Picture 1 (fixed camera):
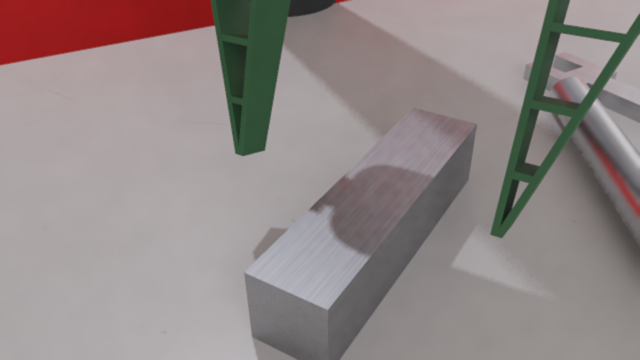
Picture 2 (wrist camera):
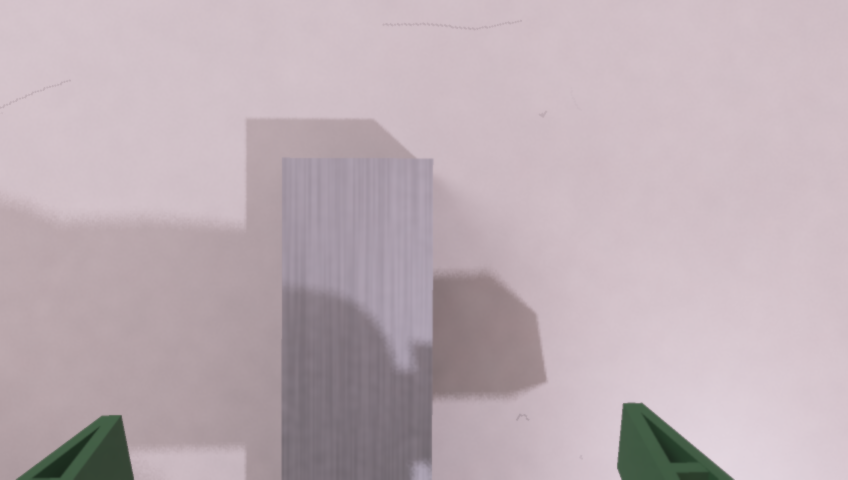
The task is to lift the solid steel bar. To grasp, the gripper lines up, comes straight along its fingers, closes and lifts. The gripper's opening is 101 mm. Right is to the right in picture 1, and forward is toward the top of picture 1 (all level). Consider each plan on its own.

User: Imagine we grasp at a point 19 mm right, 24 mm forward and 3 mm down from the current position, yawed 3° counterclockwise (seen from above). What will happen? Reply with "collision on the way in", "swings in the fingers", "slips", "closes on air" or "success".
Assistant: swings in the fingers

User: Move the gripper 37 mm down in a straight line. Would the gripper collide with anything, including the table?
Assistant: Yes

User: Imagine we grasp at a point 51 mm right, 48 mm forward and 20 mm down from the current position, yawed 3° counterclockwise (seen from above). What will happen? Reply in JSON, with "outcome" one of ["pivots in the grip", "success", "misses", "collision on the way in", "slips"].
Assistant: {"outcome": "pivots in the grip"}

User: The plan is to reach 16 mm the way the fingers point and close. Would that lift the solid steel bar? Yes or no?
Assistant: Yes

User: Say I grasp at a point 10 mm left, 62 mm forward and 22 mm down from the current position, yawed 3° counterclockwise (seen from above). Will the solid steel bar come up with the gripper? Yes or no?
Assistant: No

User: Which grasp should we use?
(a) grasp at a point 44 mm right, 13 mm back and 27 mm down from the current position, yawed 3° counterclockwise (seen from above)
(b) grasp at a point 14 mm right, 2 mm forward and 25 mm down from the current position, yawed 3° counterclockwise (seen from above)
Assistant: (b)

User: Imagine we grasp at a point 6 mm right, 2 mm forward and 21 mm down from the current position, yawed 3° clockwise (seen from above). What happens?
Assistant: It's held firmly, and lifts cleanly.

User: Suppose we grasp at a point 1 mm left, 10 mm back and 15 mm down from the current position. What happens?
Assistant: It's held firmly, and lifts cleanly.
